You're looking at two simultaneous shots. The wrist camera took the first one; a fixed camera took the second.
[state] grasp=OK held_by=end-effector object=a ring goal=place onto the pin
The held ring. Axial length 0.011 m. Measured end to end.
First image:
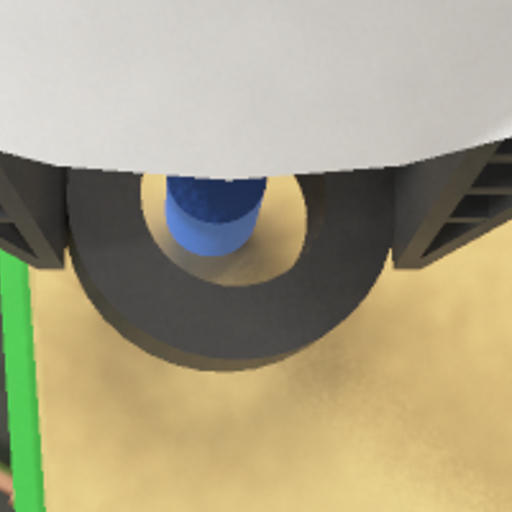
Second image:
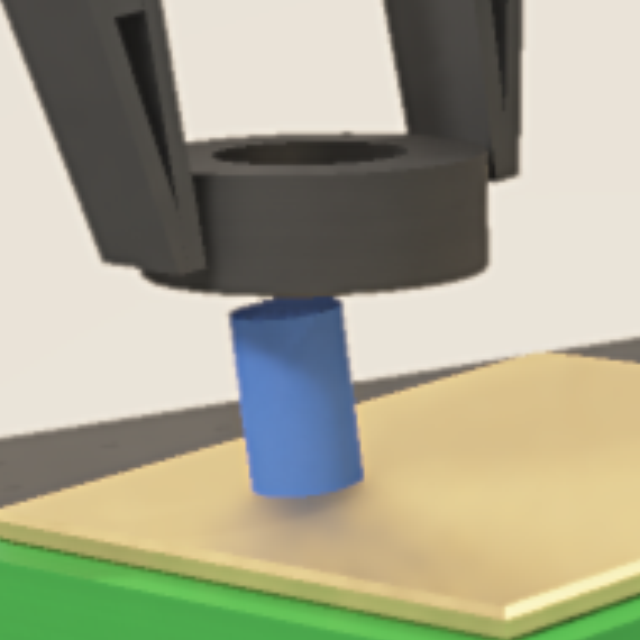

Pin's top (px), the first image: (217, 174)
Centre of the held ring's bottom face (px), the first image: (220, 217)
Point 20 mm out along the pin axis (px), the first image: (225, 123)
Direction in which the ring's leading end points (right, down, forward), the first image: [-0.12, 0.21, 0.97]
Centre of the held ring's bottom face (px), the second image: (315, 270)
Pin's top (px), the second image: (285, 308)
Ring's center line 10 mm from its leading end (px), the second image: (310, 168)
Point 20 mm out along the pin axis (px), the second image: (259, 107)
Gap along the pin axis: 0.004 m
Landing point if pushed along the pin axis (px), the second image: (320, 313)
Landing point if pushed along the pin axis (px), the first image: (218, 225)

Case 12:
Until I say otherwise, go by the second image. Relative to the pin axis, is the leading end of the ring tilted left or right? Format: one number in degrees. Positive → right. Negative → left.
-5

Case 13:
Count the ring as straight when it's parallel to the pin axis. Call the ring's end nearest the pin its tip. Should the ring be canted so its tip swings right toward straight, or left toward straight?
Right

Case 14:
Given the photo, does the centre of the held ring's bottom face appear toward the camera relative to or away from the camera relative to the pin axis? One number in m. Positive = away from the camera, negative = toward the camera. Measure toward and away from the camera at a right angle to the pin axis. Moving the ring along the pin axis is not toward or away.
-0.005

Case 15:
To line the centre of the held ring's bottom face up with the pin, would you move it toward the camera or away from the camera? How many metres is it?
0.005 m away
